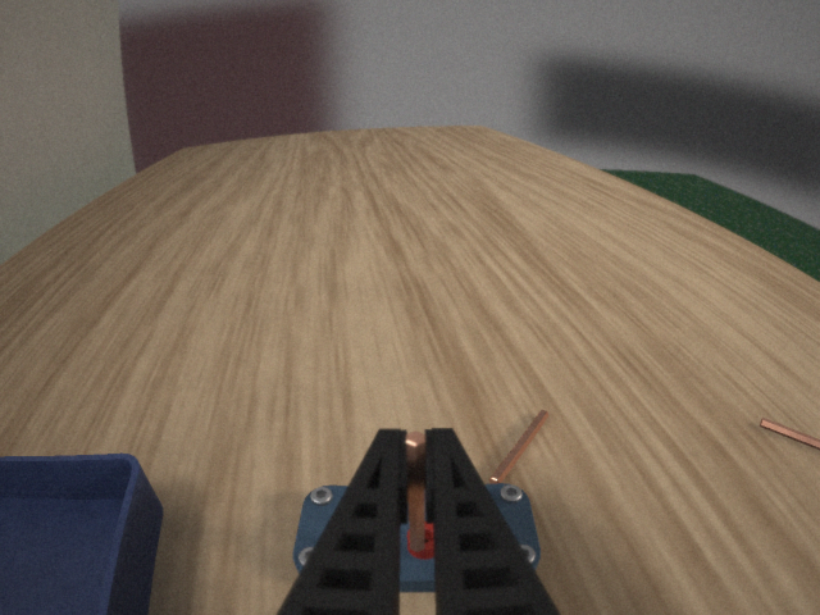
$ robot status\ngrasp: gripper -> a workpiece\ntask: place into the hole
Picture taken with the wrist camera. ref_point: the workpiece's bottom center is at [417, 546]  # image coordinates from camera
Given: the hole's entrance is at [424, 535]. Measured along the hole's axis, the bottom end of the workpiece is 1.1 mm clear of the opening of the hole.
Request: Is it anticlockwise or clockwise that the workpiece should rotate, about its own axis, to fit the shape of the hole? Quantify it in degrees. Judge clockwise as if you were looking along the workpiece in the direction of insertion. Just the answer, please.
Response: 0 deg
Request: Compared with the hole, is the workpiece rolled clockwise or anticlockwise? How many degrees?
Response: 0 deg
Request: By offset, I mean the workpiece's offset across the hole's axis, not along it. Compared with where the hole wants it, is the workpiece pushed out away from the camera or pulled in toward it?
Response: Pulled in
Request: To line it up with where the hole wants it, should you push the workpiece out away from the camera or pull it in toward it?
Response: Push out
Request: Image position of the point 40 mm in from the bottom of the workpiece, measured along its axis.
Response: [415, 437]
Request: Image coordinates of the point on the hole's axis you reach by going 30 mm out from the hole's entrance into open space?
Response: [425, 459]
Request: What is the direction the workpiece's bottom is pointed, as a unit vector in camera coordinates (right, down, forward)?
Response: [0.02, 0.87, 0.49]
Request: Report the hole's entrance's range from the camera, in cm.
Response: 12.5 cm
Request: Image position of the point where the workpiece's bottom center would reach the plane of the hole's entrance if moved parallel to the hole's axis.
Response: [417, 548]
